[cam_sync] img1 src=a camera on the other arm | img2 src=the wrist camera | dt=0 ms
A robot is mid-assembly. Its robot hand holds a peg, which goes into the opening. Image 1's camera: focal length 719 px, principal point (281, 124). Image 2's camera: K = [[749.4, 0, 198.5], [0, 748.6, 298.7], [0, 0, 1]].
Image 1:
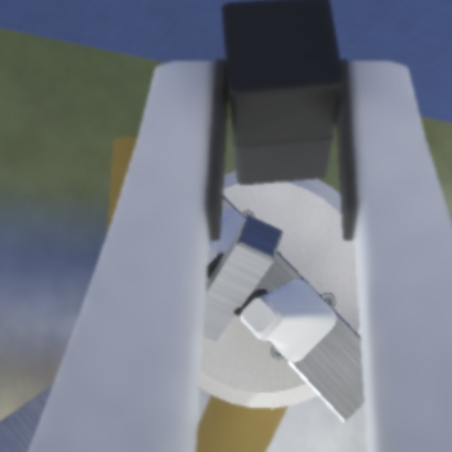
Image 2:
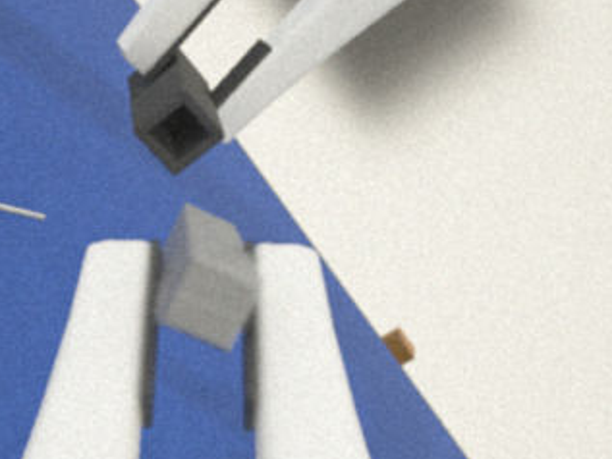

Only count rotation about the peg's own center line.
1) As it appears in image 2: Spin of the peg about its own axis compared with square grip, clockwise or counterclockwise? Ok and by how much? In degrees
clockwise, 24°
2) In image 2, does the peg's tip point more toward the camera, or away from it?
away
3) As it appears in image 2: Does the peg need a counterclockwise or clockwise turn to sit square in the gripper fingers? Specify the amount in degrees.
counterclockwise, 24°
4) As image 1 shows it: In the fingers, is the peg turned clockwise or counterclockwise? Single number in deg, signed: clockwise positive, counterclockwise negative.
-24
